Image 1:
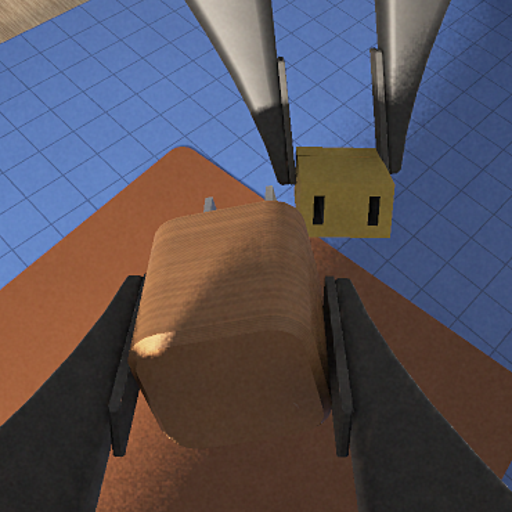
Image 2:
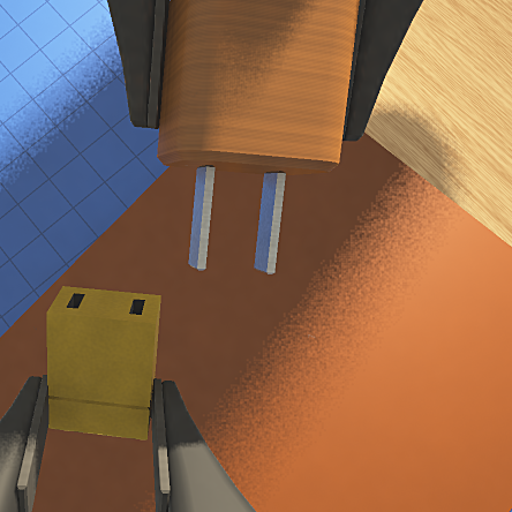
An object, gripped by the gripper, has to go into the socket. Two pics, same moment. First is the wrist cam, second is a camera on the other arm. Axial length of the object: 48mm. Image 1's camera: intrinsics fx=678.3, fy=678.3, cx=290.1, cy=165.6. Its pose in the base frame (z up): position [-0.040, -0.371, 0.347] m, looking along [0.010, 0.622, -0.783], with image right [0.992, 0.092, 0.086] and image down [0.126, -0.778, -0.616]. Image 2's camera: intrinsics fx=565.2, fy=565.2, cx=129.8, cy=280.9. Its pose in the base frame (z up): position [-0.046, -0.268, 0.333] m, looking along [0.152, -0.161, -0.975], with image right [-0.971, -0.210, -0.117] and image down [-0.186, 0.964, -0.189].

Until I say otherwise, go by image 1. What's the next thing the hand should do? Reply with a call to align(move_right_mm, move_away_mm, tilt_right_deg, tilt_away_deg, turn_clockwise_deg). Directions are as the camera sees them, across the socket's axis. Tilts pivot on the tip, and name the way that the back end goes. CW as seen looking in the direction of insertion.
align(22.3, 9.8, 2, -14, 15)
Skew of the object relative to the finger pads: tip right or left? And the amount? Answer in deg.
left, 0.3 deg
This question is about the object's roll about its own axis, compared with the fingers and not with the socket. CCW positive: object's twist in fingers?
+14.5°
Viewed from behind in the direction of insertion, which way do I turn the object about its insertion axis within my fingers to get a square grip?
Clockwise
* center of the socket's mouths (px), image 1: x=346, y=210
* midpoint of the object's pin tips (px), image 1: x=242, y=202
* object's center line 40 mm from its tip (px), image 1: x=235, y=351
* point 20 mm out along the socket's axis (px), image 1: x=357, y=249
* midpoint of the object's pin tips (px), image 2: x=230, y=270
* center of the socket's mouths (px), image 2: x=106, y=303
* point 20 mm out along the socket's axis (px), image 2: x=109, y=208
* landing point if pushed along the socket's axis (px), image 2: x=223, y=329
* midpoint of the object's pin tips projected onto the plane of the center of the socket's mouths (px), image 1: x=244, y=182
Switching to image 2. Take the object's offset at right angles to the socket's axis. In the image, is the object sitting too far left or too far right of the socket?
Right
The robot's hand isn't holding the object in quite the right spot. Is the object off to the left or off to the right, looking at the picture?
It's off to the right.
